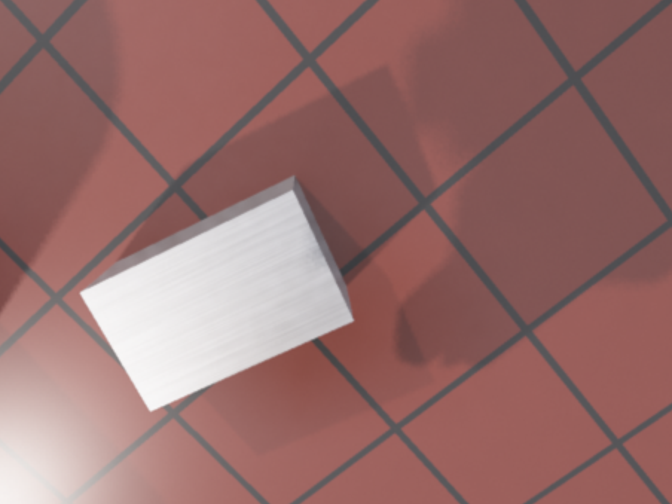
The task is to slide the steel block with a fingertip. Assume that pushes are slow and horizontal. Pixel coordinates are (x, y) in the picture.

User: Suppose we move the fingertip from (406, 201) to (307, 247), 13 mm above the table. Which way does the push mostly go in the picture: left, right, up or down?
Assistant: left

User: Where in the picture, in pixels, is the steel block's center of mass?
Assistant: (224, 289)

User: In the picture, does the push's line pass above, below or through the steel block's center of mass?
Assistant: Through it

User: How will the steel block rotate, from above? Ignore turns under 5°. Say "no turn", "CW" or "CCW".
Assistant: no turn
